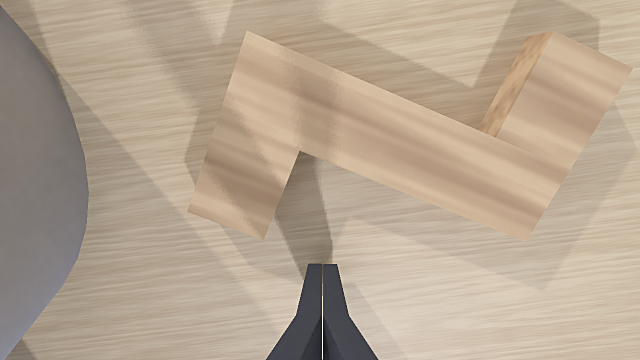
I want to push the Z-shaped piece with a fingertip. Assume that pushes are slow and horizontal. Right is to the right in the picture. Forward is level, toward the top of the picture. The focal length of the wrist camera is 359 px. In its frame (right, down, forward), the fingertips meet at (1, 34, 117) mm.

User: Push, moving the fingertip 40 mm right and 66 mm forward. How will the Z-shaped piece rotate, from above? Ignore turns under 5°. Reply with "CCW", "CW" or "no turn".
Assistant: CCW

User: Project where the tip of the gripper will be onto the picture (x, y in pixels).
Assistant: (469, 73)

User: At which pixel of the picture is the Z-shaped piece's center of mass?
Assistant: (392, 140)
